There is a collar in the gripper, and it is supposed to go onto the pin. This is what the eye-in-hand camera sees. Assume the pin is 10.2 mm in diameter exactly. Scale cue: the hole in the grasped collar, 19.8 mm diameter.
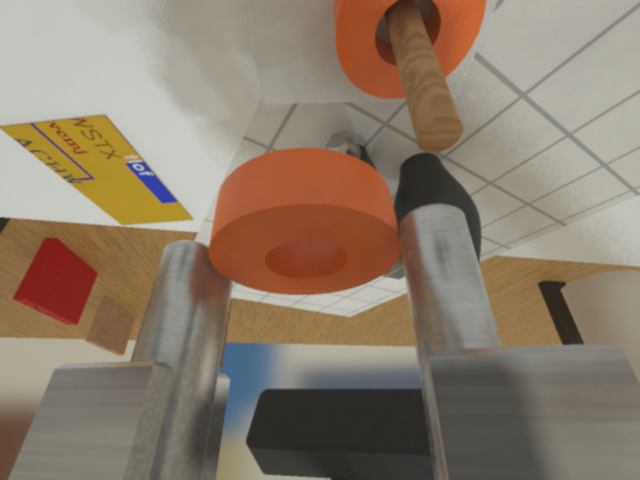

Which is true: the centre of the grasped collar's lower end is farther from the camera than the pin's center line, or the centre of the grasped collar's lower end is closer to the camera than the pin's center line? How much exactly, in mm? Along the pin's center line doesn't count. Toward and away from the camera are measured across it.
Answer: 9.8 mm farther
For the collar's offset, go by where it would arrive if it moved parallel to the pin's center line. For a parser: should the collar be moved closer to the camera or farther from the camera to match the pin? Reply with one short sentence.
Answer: It should be moved closer to the camera.
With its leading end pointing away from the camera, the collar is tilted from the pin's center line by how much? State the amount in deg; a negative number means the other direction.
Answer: 0
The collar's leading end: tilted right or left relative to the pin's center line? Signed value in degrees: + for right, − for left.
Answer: -2
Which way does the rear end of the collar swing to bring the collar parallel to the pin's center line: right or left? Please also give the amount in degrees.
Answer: 2 degrees left
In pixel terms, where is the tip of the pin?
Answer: (439, 135)
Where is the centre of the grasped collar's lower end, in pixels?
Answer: (305, 212)
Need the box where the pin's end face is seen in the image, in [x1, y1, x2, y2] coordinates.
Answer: [416, 117, 463, 152]
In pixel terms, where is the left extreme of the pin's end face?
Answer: (416, 139)
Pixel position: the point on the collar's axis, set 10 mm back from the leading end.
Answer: (306, 245)
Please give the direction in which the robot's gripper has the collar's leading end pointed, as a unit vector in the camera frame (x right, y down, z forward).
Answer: [-0.05, -0.85, 0.52]
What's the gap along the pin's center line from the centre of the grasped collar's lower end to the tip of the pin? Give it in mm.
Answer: 9.0 mm
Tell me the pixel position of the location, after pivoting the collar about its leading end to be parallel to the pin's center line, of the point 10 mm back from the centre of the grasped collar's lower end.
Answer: (305, 245)
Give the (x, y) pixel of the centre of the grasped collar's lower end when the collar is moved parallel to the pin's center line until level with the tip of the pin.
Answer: (306, 186)
